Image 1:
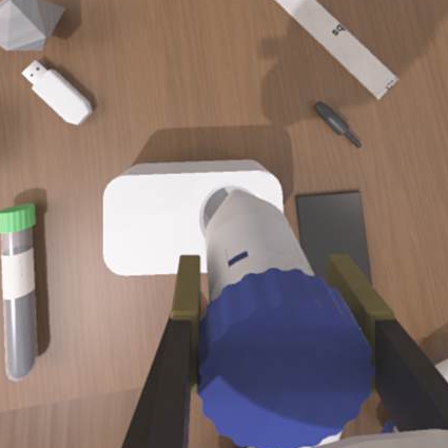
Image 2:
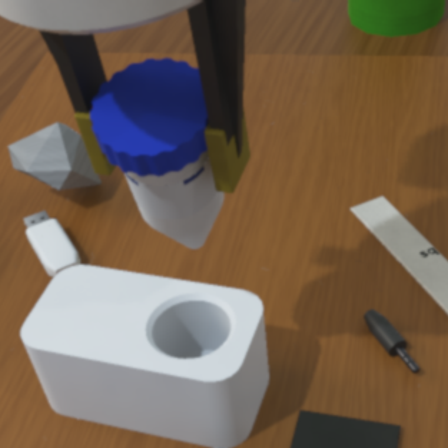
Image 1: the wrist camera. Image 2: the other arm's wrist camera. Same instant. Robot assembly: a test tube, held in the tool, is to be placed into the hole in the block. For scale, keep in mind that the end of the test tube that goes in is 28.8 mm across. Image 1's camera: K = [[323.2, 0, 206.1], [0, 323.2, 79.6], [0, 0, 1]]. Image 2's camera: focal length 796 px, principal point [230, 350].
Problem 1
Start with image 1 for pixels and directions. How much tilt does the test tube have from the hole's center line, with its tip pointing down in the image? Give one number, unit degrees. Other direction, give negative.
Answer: -16
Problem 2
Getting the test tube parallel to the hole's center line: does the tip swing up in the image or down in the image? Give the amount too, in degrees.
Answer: down, 16 deg
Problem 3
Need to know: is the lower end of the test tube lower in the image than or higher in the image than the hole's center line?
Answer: higher
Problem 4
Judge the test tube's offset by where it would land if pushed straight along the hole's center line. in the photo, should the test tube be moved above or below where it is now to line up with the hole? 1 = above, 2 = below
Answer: 2
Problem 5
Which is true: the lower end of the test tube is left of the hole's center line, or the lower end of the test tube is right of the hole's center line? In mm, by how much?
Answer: left, 1.0 mm
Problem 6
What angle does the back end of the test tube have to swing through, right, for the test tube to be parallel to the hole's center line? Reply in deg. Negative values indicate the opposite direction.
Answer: -3
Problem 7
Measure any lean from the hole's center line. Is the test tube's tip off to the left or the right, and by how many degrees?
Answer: The left, 3°
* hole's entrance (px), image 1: [233, 218]
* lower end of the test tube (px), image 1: [236, 197]
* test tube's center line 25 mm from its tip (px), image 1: [247, 235]
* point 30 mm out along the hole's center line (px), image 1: [240, 241]
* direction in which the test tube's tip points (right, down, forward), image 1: [-0.05, -0.17, 0.98]
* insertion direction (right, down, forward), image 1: [0.00, 0.11, 0.99]
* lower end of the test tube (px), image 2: [195, 240]
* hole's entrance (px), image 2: [190, 325]
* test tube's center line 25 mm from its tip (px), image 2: [182, 199]
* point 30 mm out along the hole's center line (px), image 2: [179, 266]
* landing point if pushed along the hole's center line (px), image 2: [204, 294]
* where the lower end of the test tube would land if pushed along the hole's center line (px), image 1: [231, 183]
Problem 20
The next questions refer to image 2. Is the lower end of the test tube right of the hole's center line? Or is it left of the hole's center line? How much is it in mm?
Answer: right, 7.1 mm
